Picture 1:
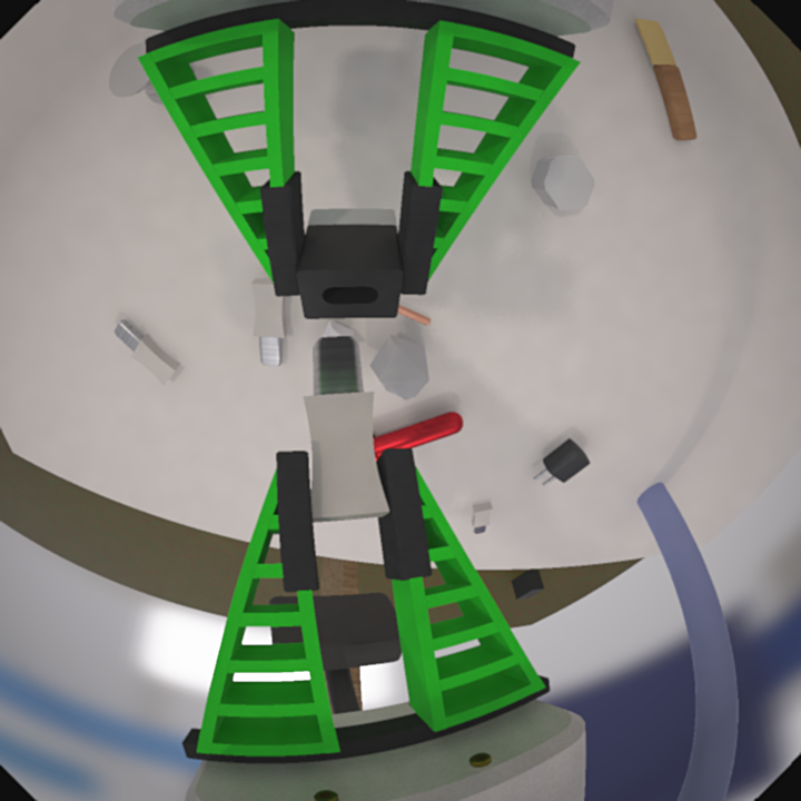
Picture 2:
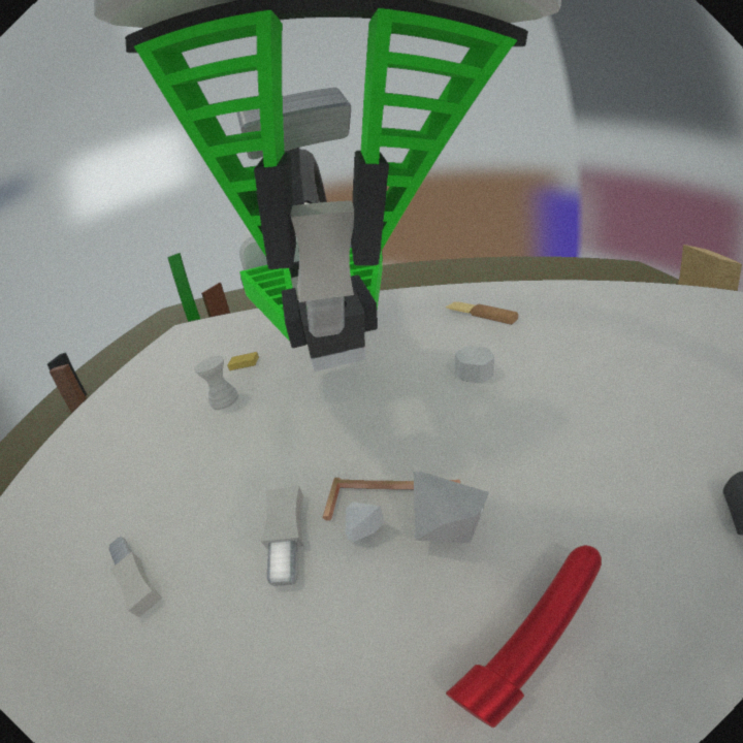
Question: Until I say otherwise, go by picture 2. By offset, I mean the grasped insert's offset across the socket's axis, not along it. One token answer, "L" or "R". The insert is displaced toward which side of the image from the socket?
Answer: L
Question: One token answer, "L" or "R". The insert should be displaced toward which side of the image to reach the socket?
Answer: R
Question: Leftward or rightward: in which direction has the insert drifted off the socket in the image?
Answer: Leftward
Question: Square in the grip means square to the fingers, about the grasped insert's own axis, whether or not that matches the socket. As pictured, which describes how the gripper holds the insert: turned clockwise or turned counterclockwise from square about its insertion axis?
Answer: It's held turned counterclockwise from square.
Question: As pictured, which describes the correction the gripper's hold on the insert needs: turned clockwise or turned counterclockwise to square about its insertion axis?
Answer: It needs to be turned clockwise.
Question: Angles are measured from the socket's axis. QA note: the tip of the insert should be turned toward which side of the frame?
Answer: Right
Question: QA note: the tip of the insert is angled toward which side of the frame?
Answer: Left
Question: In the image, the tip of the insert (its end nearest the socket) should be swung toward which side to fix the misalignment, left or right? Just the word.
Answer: right
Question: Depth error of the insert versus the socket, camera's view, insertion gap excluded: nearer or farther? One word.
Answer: nearer
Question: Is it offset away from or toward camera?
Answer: Toward
